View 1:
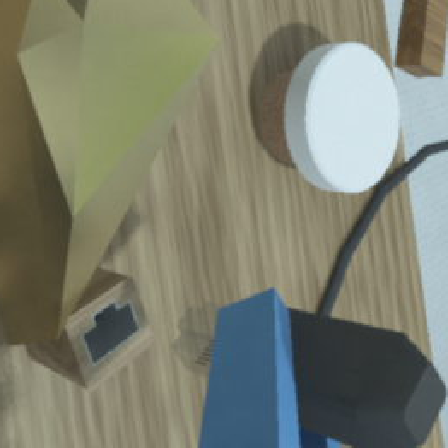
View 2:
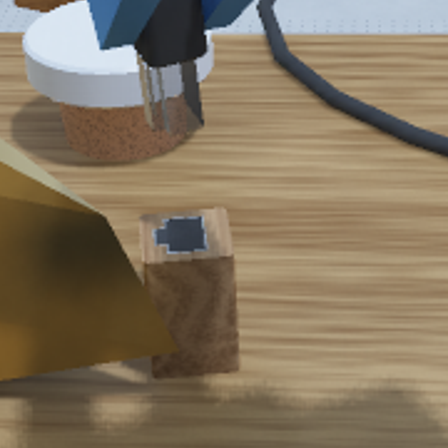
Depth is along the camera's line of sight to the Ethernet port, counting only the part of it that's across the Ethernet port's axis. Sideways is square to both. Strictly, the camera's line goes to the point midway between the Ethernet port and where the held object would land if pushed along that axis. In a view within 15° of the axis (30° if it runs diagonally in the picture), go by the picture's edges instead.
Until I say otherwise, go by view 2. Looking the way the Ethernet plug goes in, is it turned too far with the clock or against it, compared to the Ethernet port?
Against it
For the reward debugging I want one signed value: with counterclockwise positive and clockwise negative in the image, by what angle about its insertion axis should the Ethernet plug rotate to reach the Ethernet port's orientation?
-14°
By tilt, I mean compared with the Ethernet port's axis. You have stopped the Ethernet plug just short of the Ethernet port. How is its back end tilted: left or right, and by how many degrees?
Left, 4°
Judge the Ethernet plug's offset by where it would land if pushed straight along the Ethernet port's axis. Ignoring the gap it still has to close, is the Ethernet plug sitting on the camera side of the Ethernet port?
No
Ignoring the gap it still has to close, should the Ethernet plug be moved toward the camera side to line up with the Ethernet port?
Yes
